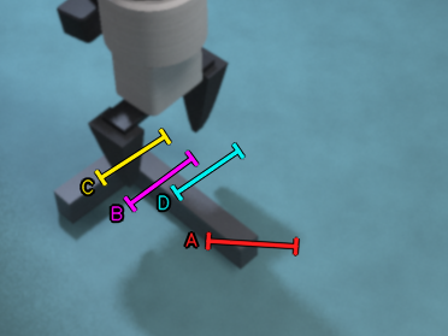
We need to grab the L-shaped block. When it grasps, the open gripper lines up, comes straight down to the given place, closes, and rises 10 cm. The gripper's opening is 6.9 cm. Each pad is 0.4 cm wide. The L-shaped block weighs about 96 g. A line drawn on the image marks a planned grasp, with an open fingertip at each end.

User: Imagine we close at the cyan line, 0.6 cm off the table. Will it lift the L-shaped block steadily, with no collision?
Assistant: No
